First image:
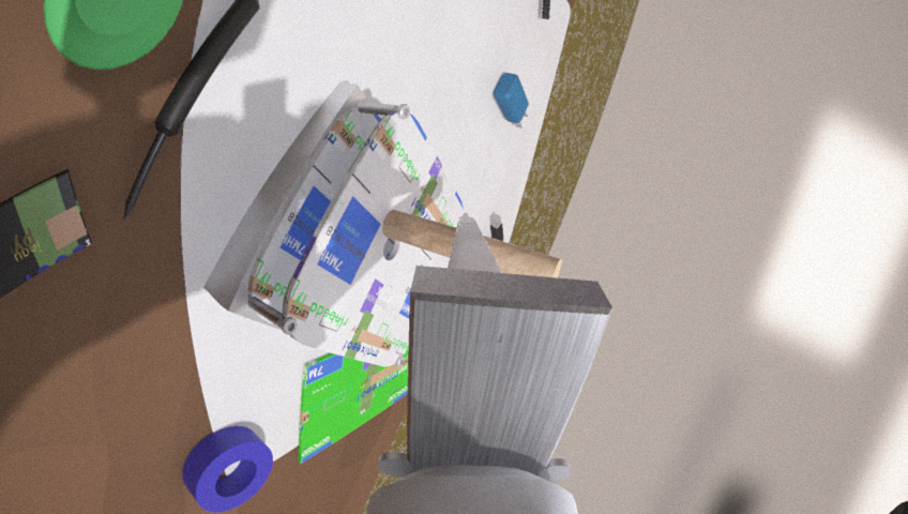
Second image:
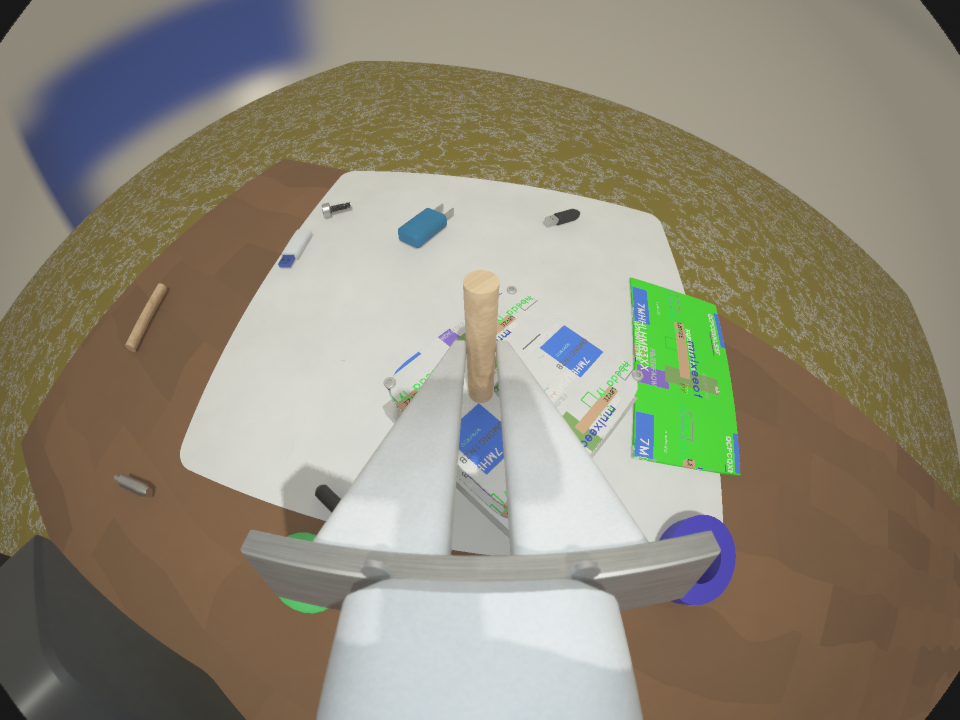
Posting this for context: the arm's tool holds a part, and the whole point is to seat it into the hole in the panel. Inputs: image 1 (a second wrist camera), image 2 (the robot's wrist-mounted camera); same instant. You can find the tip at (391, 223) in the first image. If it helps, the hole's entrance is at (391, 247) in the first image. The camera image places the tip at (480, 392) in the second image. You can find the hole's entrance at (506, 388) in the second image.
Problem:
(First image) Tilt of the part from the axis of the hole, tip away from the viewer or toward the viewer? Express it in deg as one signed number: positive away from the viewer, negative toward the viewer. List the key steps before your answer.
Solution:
If it were straight, the part would be seen about 56° from end-on
It's seen about 56° from end-on
Its tail end leans 56 - 56 = 0°
Final answer: 0

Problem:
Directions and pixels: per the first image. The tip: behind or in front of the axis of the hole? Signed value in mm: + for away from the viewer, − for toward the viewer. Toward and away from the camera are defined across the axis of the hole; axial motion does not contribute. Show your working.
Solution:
The first image: tip at (391, 223), hole at (391, 247)
The second image: tip at (480, 392), hole at (506, 388)
Let g be the gap along the axis, d the offset away from the first image's camera, and s the offset downward in the first image
s ≈ -10.0 mm
In the first image it looks -3.7 mm out along the axis: 0.84 g + 0.54 d + 0.02 s = -3.7
In the second image it looks -3.2 mm out along the axis: 0.52 g + 0.8 d - 0.31 s = -3.2
Solving: g = 1.5 mm, d = -8.9 mm
Final answer: -8.9

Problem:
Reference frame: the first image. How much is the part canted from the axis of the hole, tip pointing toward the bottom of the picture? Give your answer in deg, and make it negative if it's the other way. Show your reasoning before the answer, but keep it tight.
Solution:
Tip at (391, 223)
50 mm back along its center line: (497, 256)
If it were straight, that would be at (497, 256)
The difference has a component of 0.0 px toward the top of the picture
At about 2.63 px/mm, that's 0.0 / 2.63 = 0.0 mm
Its tail end leans asin(0.0 / 50) = 0° that way
Final answer: 0
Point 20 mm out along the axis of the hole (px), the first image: (428, 260)
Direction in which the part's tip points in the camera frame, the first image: [-0.88, -0.29, 0.38]
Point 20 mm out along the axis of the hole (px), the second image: (508, 366)
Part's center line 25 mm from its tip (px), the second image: (481, 363)
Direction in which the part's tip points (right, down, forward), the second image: [0.01, 0.58, 0.82]
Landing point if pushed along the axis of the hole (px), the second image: (480, 393)
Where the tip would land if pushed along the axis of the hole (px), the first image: (388, 222)

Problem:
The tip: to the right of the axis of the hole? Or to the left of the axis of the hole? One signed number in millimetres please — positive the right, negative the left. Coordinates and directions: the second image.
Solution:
-12.8
